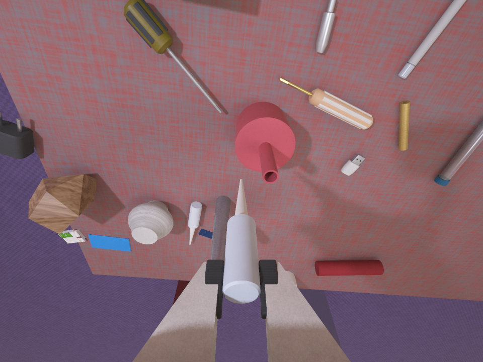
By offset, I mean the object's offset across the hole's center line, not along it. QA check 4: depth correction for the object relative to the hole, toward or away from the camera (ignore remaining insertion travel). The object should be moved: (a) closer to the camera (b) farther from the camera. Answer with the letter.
b
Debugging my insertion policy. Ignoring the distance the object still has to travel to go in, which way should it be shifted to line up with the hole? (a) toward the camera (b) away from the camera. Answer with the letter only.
b
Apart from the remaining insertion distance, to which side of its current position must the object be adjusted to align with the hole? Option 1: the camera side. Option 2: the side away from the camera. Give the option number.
2
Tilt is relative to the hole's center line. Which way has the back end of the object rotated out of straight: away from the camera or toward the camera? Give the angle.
Toward the camera, 3°
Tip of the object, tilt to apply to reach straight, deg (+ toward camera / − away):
3°
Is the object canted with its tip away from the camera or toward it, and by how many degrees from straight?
Tip away from the camera, 3°
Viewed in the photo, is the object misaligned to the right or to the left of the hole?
Left
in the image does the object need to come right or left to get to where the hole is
right
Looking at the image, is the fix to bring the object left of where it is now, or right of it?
The fix is to bring it right.
